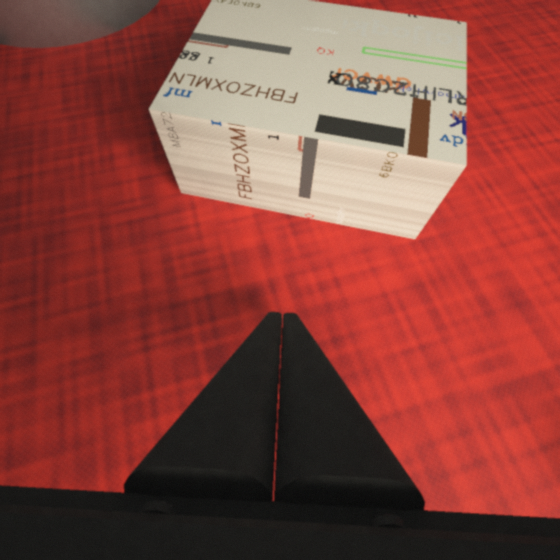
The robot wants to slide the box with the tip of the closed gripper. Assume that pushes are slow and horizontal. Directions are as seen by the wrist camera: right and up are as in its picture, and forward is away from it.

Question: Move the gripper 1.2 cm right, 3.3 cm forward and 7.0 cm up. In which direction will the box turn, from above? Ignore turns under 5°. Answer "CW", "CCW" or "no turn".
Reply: no turn
